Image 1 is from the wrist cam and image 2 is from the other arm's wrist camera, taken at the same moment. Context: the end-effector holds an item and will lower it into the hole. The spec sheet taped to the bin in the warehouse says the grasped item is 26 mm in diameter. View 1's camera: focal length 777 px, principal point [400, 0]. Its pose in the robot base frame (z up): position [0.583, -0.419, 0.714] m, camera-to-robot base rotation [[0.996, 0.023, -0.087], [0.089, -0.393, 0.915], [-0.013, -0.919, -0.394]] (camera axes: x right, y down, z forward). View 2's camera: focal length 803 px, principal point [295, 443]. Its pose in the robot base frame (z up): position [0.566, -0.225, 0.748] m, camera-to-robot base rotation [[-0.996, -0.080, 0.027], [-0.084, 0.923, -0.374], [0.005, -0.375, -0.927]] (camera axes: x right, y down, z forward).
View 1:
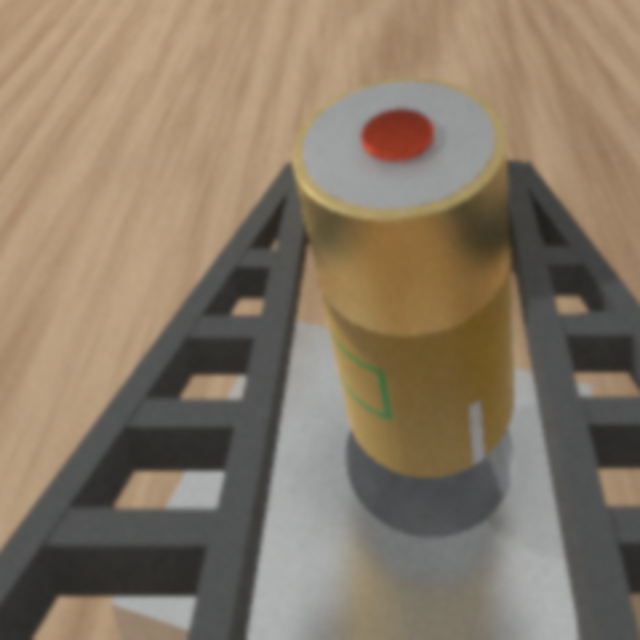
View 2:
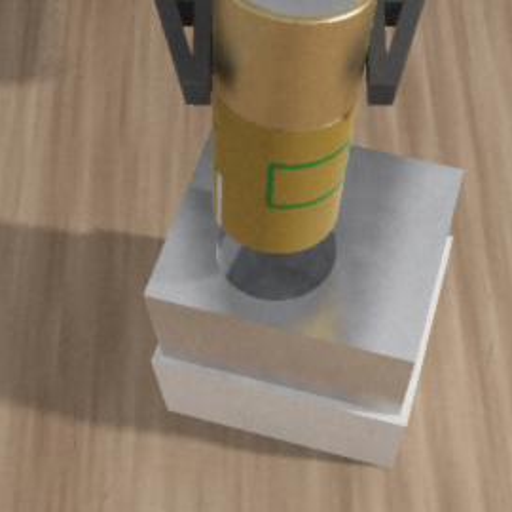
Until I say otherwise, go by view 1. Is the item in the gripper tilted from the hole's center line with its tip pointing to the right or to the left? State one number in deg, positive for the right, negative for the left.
5
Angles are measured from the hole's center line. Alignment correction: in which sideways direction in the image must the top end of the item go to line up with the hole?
Right
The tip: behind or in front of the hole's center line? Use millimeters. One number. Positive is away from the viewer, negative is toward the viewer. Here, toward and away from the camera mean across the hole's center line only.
-0.5
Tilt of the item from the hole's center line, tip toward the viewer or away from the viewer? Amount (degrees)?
7 degrees away
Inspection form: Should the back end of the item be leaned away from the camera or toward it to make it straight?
The back end should be leaned 7° away from the camera.
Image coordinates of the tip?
[429, 391]
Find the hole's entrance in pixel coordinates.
[429, 451]
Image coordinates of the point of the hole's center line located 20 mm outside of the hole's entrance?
[429, 359]
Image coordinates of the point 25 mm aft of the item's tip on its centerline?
[415, 279]
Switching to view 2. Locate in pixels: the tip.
[275, 206]
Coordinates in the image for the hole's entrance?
[276, 248]
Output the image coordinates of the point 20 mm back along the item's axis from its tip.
[282, 127]
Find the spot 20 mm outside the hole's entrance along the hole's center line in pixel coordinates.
[274, 188]
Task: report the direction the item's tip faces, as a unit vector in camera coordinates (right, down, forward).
[-0.09, 0.47, 0.88]
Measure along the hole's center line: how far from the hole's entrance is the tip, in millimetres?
13.8 mm
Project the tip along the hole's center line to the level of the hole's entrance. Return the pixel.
[276, 246]
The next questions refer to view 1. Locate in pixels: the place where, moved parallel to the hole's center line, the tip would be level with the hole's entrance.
[429, 453]
